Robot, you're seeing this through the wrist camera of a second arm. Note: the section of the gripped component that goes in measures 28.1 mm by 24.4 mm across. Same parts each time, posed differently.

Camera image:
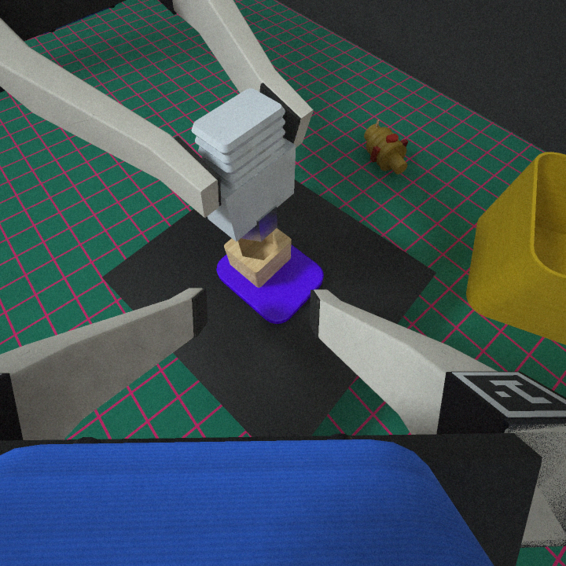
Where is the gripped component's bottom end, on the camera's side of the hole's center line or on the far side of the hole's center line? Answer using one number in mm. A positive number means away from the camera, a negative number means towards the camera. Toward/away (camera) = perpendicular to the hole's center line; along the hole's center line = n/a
0
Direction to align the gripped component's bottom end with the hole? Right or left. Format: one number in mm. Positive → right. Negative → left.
0
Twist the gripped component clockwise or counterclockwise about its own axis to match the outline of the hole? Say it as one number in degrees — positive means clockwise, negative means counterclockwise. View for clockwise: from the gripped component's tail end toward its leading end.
0
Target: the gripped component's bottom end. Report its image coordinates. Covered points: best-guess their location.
x=255, y=224

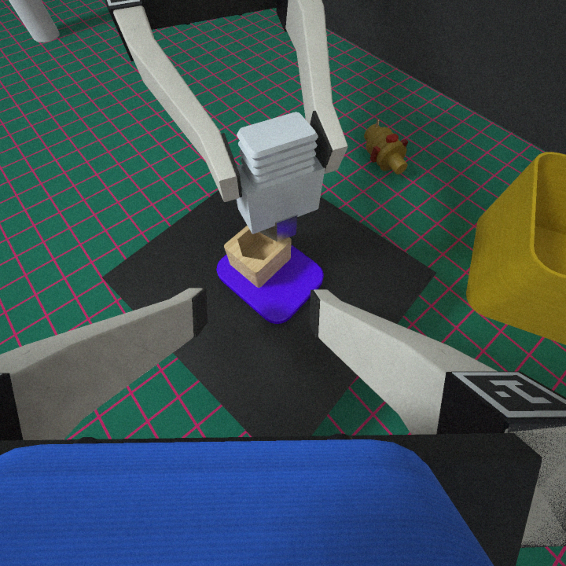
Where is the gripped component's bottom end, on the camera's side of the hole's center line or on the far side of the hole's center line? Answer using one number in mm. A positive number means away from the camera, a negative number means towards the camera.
11
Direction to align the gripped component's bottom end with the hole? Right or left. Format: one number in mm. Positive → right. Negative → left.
-15
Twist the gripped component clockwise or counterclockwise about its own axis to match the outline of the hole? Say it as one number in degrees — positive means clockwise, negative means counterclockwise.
-21
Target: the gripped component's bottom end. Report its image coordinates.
x=278, y=226

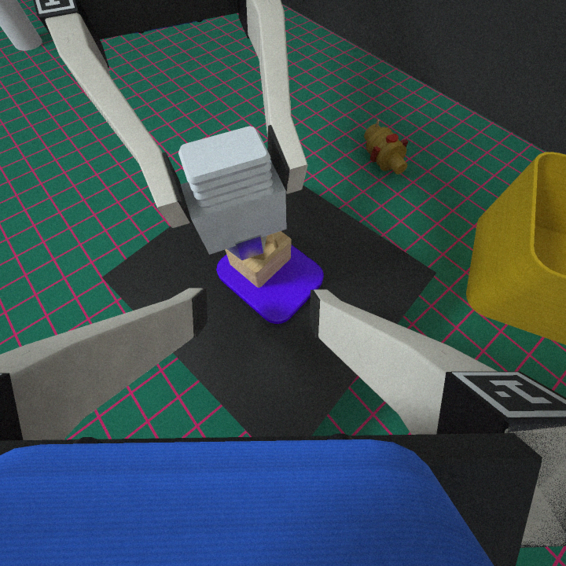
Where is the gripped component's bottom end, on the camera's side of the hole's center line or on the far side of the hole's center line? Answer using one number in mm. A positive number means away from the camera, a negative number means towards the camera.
-6
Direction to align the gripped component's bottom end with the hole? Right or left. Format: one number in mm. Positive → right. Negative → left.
7
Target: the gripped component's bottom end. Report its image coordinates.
x=246, y=242

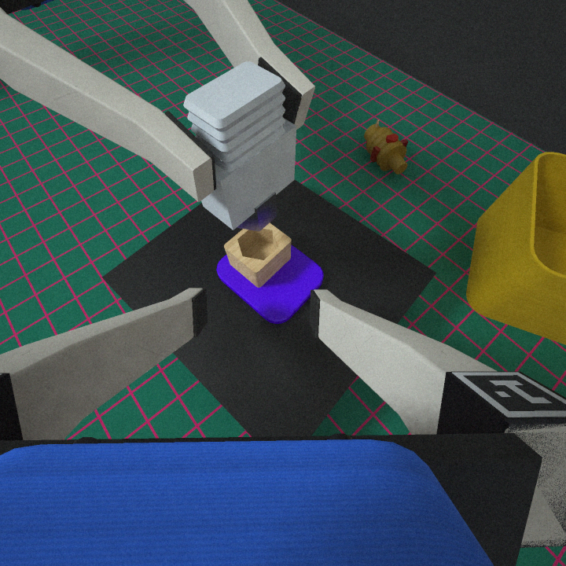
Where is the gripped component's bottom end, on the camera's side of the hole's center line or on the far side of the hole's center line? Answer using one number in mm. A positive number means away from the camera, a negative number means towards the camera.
0
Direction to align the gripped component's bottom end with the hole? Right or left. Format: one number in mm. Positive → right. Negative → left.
0
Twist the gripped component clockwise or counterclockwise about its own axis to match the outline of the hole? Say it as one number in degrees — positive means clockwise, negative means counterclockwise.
0
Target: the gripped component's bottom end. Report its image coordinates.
x=253, y=213

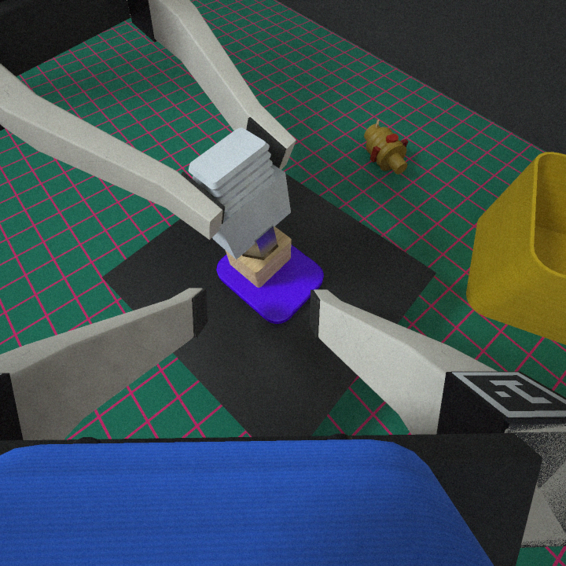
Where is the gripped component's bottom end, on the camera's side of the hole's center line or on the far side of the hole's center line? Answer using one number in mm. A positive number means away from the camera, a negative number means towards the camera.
0
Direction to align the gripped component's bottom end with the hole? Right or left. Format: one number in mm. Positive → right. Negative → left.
0
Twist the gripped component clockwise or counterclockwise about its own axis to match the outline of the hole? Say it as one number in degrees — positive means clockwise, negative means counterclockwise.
-3
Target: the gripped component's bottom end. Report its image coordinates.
x=257, y=241

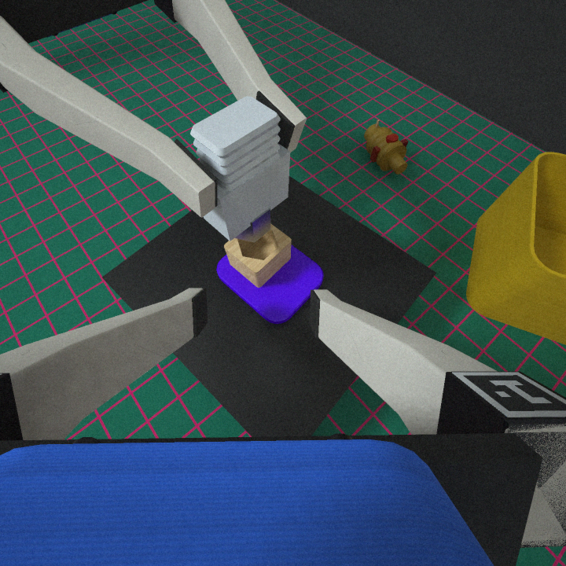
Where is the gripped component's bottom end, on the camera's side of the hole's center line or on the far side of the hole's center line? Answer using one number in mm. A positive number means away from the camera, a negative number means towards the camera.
4
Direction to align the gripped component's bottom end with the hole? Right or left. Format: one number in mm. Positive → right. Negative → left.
4
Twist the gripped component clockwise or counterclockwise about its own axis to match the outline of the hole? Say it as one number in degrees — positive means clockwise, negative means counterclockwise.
-2
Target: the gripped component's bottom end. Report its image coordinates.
x=249, y=225

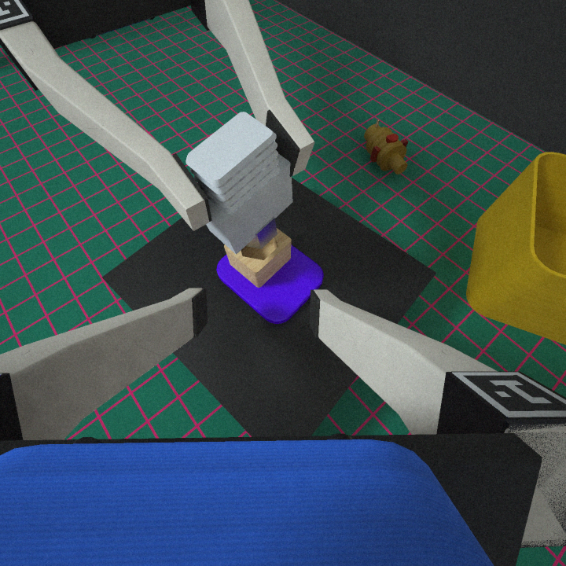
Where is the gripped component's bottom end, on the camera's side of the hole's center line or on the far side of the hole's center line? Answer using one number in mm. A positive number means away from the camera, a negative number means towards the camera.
0
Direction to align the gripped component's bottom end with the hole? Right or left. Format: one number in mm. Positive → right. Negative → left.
0
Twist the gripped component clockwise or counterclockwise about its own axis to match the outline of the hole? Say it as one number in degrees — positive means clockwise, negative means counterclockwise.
-2
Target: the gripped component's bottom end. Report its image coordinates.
x=256, y=231

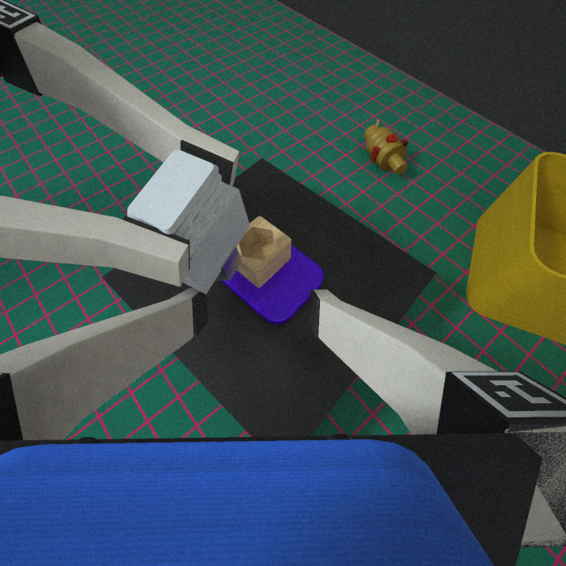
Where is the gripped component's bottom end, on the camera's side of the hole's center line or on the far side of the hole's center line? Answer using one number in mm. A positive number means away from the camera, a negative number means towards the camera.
-16
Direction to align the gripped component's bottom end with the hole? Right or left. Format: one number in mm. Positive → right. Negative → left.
27
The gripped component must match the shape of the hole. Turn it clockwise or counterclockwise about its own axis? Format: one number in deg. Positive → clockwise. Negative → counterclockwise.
14
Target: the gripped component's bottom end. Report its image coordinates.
x=219, y=262
